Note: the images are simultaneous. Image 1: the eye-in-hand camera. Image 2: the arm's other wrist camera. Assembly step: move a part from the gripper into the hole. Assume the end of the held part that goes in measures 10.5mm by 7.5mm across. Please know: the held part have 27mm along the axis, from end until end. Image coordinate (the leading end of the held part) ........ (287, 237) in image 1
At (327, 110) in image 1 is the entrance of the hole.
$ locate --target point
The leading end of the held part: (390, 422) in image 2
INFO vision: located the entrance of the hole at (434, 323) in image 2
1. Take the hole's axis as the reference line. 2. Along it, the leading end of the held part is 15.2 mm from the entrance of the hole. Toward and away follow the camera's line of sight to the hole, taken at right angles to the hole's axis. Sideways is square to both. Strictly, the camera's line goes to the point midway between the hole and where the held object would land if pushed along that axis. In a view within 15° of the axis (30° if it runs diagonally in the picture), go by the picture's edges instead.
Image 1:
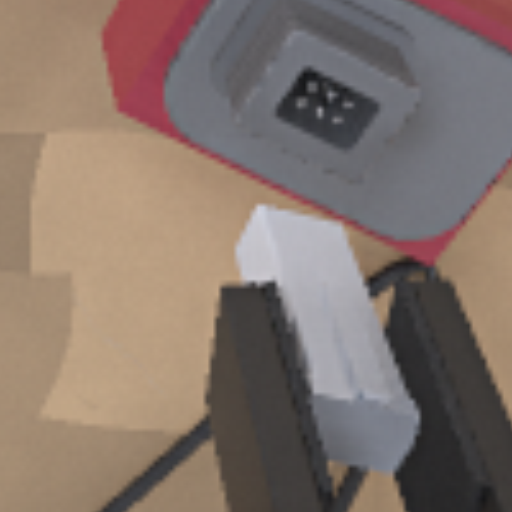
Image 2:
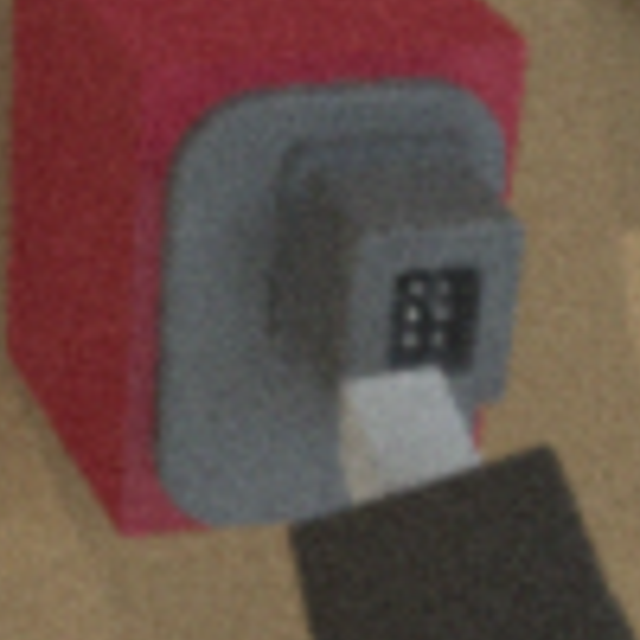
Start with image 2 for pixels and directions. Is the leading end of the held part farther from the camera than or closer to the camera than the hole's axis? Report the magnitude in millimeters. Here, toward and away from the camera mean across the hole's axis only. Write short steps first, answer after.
Image 2: tip at (390, 422), hole at (434, 323)
Image 1: tip at (287, 237), hole at (327, 110)
Let g be the gap along the axis, d the offset away from image 2's camera, and s the offset to the right in image 2
s ≈ -7.3 mm
In image 2 it looks 4.1 mm out along the axis: 0.64 g + 0.77 d + 0.03 s = 4.1
In image 1 it looks -8.6 mm across the axis (right is positive): 0.97 d + 0.23 s = -8.6
Solving: g = 15.3 mm, d = -7.1 mm
Answer: 7.1 mm closer

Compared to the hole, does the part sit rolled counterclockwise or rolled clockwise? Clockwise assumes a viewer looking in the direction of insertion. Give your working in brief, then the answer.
Across its tip, its midline runs from (341, 430) to (439, 414)
Matched to the hole, that would run from (342, 425) to (438, 420)
So it's rolled about 9° counterclockwise
Answer: counterclockwise

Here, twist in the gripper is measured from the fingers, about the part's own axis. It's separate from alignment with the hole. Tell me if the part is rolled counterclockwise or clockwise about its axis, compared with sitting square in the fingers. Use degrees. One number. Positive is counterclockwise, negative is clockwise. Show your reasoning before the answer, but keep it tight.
Across its tip, its midline runs from (341, 430) to (439, 414)
Square in the fingers, that would run from (344, 441) to (436, 404)
So it's rolled about 18° clockwise
Answer: -18

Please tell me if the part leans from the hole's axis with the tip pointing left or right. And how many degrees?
8° right

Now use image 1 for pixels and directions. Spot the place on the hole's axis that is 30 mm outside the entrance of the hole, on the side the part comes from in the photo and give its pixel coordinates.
(376, 257)

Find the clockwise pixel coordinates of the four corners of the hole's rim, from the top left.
(305, 65), (384, 104), (348, 153), (271, 115)

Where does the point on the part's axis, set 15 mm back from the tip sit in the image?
(321, 337)

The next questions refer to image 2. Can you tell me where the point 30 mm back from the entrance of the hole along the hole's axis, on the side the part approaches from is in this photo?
(605, 555)

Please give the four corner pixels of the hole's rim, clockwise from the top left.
(395, 271), (485, 263), (471, 374), (384, 382)

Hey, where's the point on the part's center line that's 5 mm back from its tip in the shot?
(410, 471)

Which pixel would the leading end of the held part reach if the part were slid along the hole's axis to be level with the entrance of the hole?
(321, 315)

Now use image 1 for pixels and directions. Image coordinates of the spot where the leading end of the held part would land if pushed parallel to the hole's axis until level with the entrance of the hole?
(271, 166)

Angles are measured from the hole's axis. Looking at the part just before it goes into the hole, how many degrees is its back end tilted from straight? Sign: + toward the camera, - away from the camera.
-9°

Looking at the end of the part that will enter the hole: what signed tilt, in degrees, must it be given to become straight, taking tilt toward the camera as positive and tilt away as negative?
-9°
